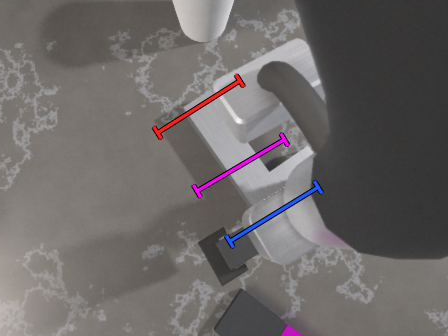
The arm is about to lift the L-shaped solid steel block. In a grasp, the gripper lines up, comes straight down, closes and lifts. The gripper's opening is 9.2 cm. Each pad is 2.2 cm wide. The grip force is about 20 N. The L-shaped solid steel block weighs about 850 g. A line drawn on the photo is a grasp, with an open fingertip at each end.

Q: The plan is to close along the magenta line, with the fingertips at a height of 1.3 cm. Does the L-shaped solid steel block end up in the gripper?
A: Yes
